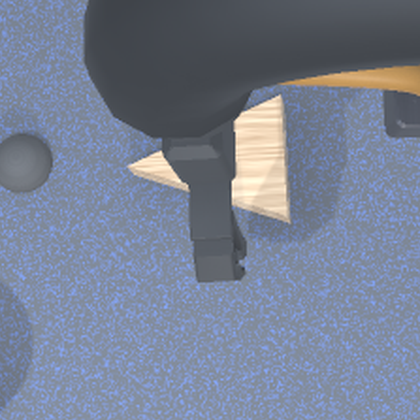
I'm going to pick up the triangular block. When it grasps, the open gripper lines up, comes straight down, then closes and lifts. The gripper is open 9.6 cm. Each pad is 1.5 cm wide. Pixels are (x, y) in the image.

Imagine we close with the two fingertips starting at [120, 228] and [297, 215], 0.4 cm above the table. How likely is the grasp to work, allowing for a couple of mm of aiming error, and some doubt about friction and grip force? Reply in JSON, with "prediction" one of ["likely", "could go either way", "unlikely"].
{"prediction": "could go either way"}
